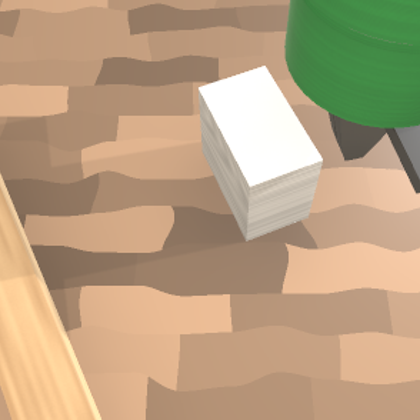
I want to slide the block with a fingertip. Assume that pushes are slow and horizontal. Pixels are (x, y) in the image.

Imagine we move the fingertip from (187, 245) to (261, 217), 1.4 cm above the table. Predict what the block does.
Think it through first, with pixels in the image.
In the image, it goes mostly right.
The center of mass is at (255, 155). Projected to the push's height, it's at (254, 166).
The push's line passes below the center of mass.
Pushing right, below the center of mass, turns it counterclockwise.
Answer: It slides, and turns counterclockwise by about 30° (seen from above).
